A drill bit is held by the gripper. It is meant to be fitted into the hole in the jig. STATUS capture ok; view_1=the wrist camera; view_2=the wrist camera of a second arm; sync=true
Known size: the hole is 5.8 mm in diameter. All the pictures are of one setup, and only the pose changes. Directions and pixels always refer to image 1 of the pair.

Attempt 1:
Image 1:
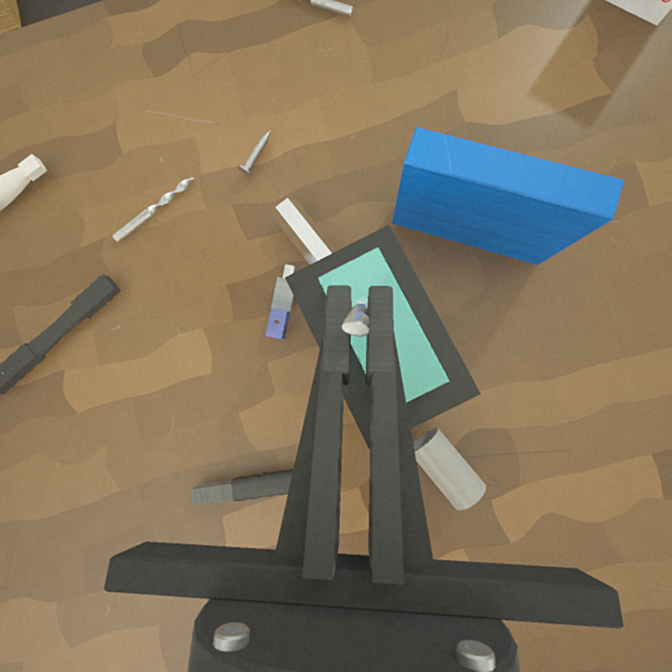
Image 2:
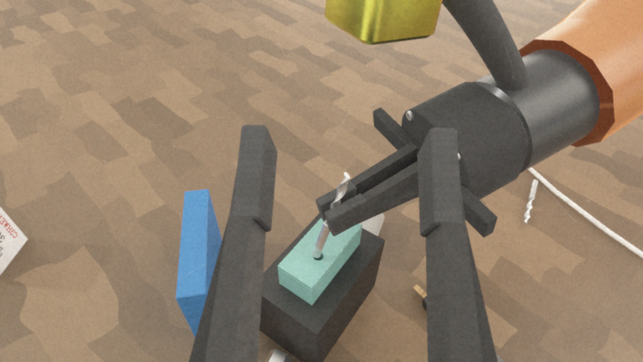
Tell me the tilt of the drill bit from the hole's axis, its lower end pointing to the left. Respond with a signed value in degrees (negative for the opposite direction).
-1.3
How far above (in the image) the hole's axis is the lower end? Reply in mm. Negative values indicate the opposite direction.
2.0
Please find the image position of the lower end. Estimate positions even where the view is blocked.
(362, 304)
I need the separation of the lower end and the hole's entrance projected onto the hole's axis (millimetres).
2.5 mm

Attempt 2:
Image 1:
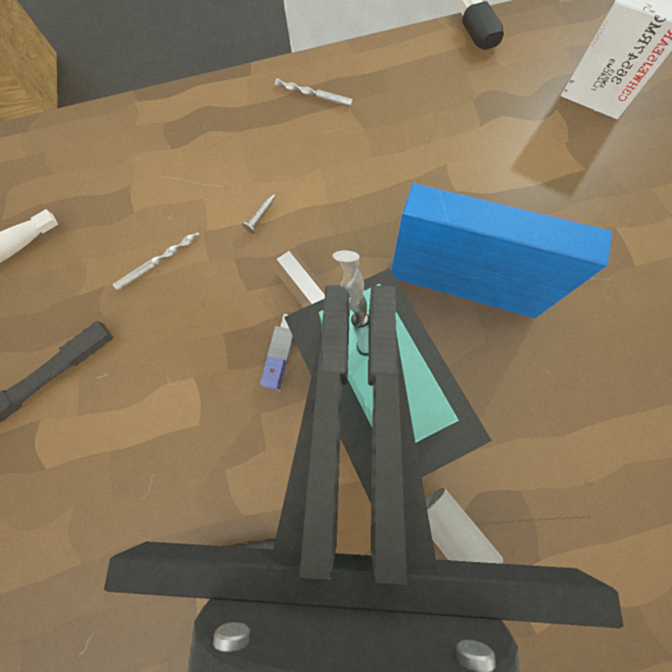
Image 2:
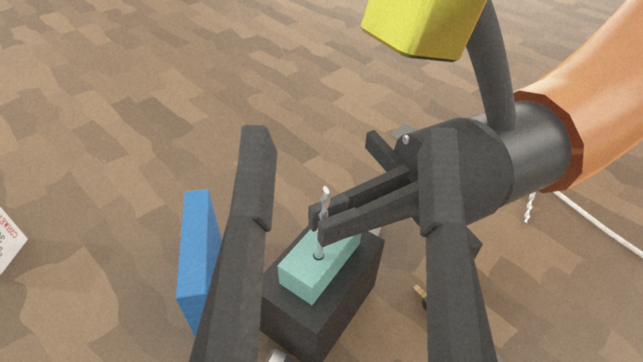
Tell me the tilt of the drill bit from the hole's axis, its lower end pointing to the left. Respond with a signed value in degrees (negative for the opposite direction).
-5.0
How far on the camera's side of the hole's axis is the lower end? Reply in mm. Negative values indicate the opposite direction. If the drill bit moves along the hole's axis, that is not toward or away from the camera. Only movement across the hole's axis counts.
0.0
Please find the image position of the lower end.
(366, 346)
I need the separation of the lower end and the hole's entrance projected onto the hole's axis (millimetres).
0.3 mm

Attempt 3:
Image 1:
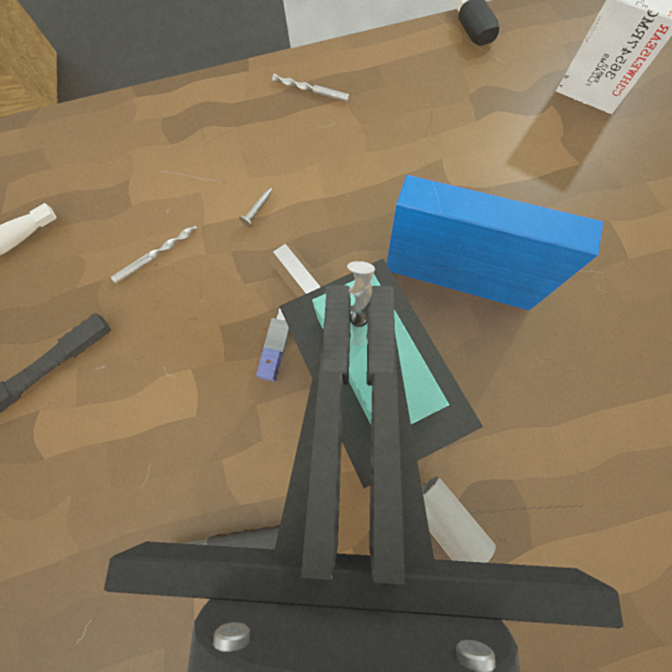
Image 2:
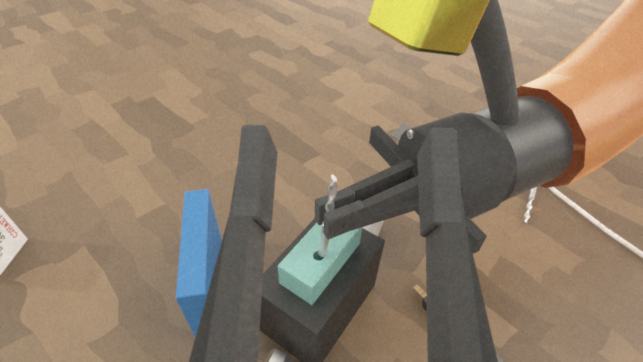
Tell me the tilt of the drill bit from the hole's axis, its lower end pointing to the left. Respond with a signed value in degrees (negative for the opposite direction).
0.2
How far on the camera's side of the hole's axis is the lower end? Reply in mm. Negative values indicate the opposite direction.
2.3
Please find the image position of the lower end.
(358, 339)
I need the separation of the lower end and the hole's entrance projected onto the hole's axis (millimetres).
0.3 mm

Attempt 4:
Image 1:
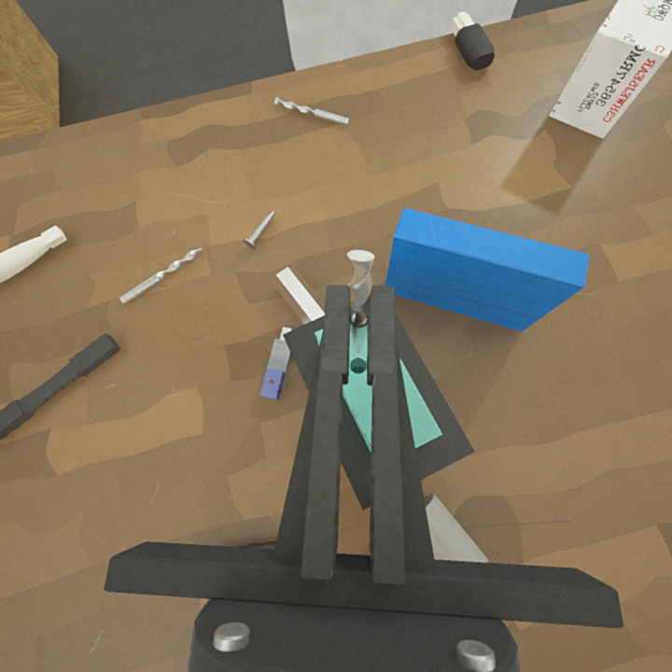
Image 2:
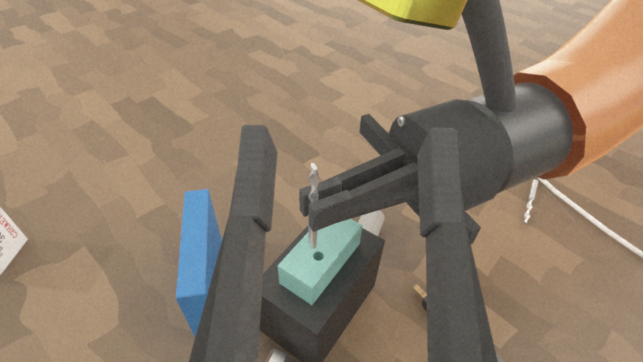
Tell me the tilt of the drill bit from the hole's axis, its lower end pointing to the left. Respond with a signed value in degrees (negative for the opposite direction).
0.0
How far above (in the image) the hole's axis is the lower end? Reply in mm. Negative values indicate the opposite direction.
3.6
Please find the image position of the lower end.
(358, 346)
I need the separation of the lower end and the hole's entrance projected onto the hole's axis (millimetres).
11.4 mm
